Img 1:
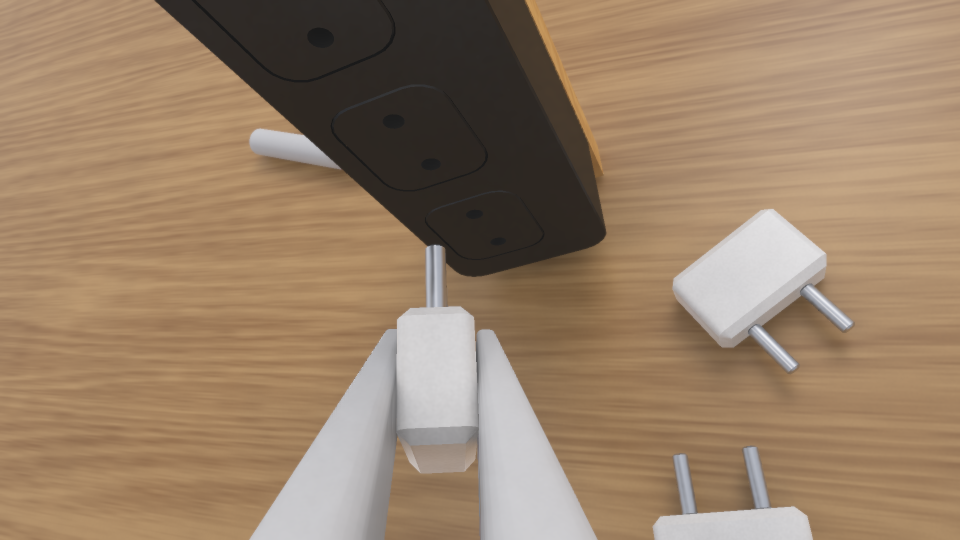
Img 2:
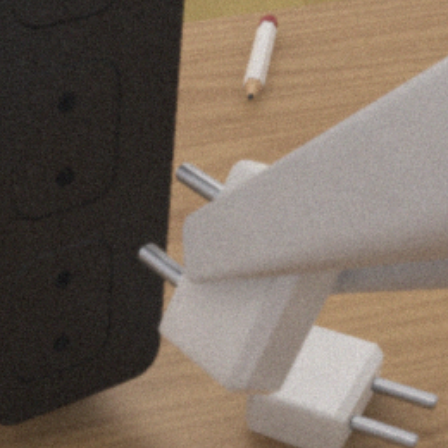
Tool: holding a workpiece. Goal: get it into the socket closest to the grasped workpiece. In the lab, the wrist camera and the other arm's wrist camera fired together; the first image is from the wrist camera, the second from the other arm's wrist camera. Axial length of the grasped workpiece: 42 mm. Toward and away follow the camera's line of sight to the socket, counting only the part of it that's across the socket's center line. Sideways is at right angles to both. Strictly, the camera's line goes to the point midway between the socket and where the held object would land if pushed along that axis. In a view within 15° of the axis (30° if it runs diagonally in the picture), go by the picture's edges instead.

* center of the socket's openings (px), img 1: (413, 144)
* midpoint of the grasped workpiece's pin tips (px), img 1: (436, 267)
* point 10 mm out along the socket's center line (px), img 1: (415, 178)
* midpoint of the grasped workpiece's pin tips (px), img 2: (164, 211)
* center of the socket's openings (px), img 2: (66, 140)
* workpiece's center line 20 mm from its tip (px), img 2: (224, 255)
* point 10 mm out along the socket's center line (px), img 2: (91, 157)
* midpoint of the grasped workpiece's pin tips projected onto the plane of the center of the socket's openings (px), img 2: (74, 153)
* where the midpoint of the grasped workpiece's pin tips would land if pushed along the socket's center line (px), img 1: (428, 149)
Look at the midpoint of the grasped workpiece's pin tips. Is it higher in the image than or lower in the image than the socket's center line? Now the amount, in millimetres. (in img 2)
lower, 1.4 mm
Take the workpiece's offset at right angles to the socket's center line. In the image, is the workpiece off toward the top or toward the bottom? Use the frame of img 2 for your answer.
Bottom
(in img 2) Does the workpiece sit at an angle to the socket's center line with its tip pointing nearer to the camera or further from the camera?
further
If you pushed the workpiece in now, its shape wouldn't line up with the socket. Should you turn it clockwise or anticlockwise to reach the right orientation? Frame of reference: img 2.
Turn it anticlockwise.
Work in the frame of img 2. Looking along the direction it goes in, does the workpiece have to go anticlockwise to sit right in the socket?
Yes
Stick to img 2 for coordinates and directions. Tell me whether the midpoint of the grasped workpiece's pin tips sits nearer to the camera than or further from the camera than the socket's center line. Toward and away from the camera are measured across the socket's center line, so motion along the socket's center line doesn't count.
further
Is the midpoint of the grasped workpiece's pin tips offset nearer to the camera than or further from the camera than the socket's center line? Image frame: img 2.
further
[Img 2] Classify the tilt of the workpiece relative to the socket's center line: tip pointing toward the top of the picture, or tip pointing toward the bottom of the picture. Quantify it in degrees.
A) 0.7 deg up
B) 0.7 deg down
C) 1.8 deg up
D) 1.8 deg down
C
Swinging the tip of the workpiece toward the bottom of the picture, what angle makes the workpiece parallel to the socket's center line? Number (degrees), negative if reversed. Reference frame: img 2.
1.8
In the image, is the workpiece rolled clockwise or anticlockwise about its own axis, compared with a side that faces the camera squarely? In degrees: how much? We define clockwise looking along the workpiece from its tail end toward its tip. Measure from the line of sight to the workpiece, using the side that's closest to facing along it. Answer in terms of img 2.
anticlockwise, 17.8 deg
